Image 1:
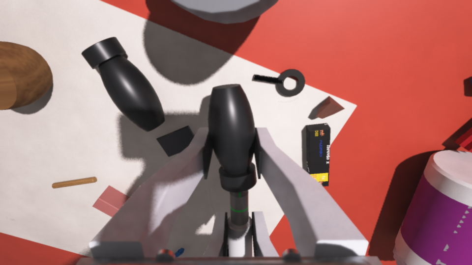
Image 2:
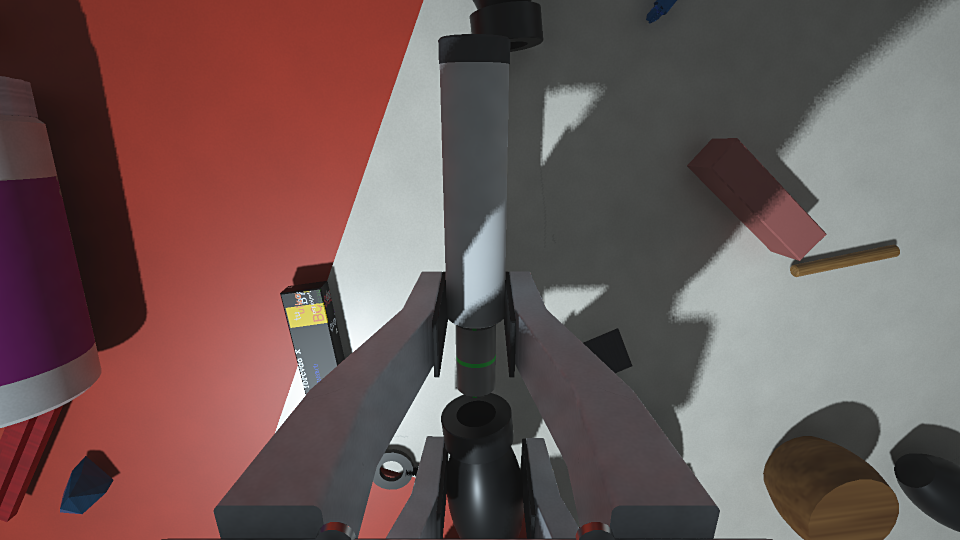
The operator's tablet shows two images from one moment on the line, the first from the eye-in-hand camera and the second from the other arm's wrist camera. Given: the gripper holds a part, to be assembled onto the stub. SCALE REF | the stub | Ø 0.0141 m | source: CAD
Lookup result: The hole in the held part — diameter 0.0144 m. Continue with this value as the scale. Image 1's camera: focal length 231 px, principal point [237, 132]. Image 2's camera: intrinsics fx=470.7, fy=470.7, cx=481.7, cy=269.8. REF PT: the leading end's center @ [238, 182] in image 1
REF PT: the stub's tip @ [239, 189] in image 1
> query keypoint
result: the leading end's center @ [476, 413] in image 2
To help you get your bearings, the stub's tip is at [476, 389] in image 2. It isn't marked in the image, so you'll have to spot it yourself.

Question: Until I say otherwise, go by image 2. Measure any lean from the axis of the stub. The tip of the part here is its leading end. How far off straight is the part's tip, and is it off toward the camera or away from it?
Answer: 2.5°, toward the camera
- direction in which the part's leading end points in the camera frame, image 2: [-0.09, -0.92, -0.38]
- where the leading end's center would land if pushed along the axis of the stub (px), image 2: [476, 394]
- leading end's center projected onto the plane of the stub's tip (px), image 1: [239, 191]

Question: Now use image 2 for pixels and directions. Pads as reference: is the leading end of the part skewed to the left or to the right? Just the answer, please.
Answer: left
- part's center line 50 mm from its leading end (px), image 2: [488, 512]

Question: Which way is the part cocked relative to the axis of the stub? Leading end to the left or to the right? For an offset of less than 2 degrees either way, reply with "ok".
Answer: left

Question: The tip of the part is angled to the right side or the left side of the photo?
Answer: It is angled to the left side.
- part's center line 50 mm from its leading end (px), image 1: [230, 114]
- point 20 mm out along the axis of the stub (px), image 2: [476, 434]
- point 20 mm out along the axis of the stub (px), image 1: [238, 165]

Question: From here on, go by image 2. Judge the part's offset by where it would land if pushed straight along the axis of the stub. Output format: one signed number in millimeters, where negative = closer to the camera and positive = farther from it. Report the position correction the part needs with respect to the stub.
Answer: 3

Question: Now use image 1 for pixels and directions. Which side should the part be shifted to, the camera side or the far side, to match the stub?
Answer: The far side, 3 mm.

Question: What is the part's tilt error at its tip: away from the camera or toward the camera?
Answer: The tip is off by 2.6° toward the camera.

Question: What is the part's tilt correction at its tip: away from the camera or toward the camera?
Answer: The tip needs 2.6° away from the camera.

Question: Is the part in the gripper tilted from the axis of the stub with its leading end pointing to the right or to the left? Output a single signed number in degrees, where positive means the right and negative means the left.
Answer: 5.3
